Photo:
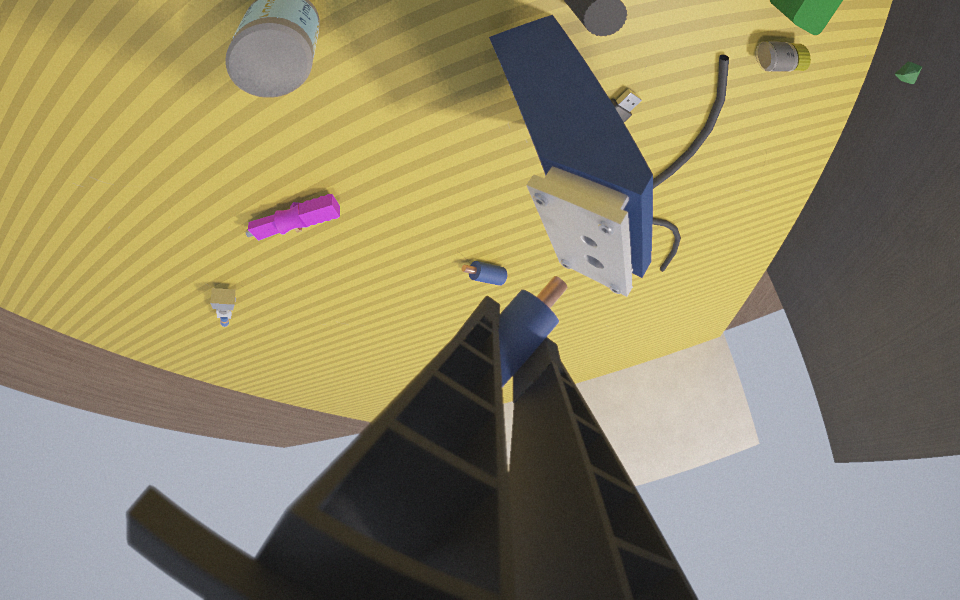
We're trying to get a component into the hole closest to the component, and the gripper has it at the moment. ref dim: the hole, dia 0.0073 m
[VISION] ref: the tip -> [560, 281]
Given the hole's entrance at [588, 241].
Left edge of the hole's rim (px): [581, 236]
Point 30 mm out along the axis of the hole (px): [549, 304]
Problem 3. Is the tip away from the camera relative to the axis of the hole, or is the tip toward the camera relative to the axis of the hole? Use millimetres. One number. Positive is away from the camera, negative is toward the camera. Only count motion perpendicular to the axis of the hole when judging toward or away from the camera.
-3
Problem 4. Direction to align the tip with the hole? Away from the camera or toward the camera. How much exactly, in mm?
Away, 3 mm
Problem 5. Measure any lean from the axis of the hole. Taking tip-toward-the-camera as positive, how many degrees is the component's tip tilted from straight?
-2.9 degrees
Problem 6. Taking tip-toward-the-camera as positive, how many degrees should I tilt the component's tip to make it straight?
2.9 degrees
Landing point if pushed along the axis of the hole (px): [588, 237]
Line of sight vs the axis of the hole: 69.2°
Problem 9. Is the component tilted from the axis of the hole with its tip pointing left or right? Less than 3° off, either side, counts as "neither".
Right
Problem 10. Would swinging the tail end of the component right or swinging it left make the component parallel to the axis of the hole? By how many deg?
Right, 7.9°
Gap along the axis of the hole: 21 mm
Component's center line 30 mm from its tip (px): [508, 342]
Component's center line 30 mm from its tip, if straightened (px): [517, 349]
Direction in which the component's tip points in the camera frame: [0.67, -0.73, 0.14]
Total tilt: 8.4°
